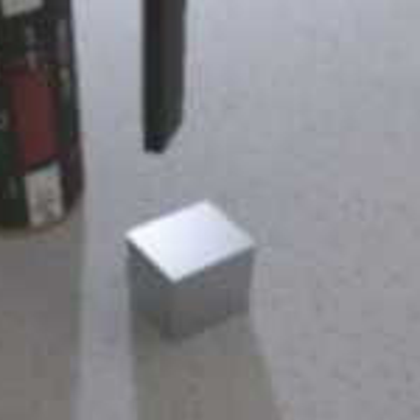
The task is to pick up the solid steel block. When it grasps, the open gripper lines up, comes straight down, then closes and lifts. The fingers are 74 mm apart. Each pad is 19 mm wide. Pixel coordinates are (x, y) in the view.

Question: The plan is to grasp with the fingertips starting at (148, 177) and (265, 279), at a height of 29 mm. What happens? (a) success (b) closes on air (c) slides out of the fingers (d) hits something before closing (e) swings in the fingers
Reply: a
